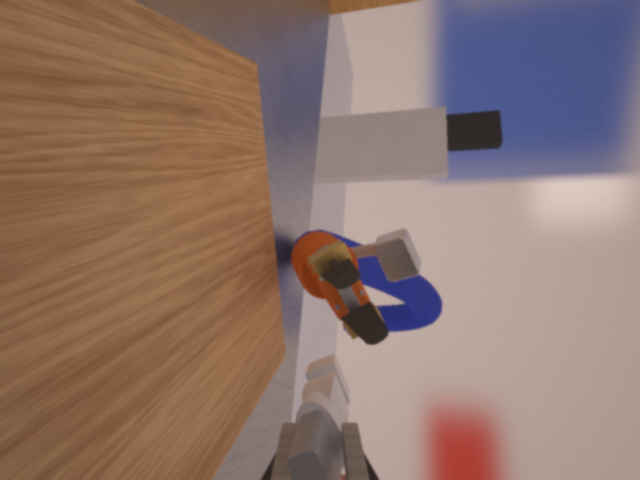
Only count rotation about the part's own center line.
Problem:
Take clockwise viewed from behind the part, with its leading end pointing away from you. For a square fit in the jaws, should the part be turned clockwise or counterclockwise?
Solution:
clockwise
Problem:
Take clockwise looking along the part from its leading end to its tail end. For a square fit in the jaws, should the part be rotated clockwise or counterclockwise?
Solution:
counterclockwise
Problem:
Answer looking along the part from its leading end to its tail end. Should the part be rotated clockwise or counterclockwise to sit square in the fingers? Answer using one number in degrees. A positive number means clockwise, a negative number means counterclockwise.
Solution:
-23
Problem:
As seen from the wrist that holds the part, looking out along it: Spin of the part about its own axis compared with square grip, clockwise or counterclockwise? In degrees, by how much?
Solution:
counterclockwise, 23 degrees
